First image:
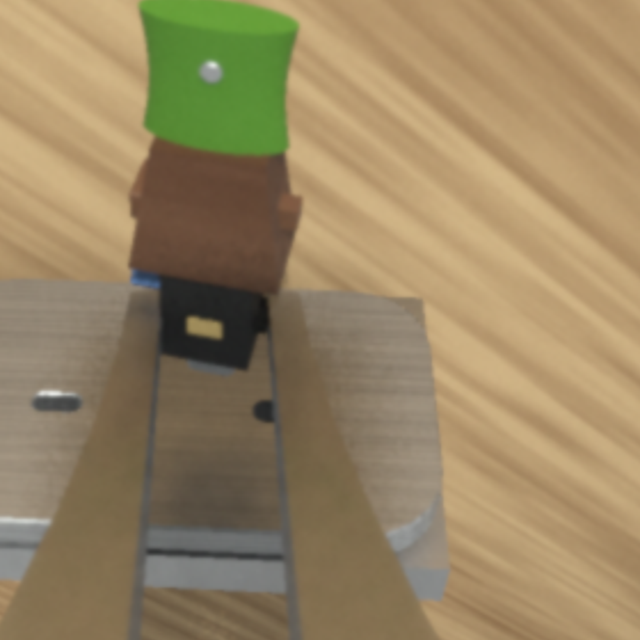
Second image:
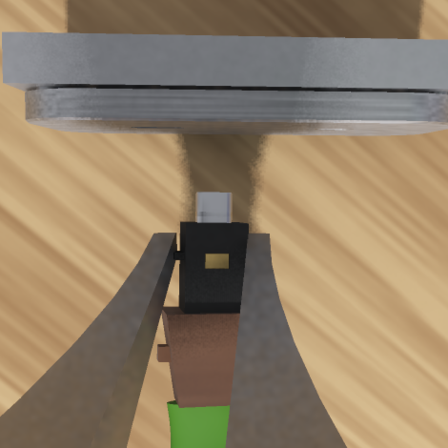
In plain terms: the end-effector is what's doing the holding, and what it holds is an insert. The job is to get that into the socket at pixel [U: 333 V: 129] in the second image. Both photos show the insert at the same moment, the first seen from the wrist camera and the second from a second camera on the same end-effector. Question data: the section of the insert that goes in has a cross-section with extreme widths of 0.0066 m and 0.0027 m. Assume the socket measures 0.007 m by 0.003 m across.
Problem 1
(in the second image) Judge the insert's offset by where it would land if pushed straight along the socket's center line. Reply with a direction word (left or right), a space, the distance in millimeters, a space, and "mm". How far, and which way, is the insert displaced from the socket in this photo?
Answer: left 21.8 mm
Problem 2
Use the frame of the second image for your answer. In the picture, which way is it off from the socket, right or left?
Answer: left
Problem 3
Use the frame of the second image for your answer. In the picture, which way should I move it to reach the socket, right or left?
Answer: right
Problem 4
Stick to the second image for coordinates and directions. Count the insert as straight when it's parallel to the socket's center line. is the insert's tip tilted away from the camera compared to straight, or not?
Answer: yes
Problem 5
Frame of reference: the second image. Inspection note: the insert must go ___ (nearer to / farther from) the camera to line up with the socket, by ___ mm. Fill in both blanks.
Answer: Farther from, 3.8 mm
